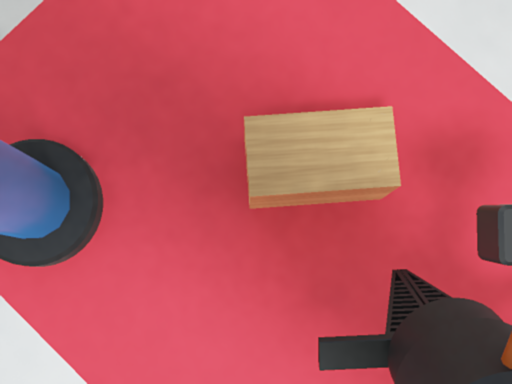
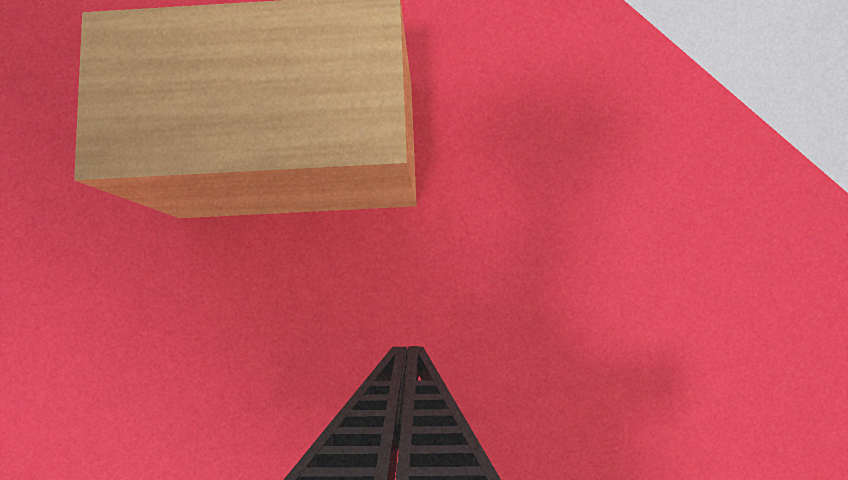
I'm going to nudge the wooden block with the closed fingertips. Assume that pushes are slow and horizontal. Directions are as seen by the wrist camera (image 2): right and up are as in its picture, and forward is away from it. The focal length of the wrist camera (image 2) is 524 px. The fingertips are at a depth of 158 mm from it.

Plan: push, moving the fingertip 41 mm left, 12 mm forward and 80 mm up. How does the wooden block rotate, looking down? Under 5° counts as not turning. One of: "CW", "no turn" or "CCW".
CCW

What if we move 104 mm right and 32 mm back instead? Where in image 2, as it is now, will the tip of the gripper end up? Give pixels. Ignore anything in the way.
(833, 386)

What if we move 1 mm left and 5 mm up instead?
(403, 340)

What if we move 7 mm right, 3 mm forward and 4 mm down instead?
(430, 366)

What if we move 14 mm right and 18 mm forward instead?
(450, 344)

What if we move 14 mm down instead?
(408, 402)

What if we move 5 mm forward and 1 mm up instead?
(408, 350)
